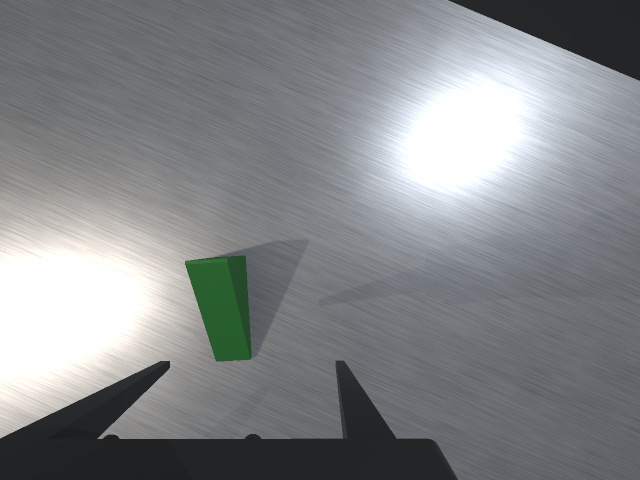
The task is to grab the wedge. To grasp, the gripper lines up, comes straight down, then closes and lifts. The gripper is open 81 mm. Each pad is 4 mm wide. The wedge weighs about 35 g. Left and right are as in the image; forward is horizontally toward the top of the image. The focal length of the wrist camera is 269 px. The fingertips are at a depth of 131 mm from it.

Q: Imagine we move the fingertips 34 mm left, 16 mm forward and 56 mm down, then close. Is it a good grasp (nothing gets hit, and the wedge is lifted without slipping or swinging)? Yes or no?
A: Yes

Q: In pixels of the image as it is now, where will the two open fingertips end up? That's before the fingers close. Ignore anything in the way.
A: [166, 305] and [282, 304]

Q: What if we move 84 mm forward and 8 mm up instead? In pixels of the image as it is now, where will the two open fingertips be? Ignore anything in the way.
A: [161, 189] and [336, 189]

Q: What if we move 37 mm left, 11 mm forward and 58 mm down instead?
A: [163, 312] and [278, 311]
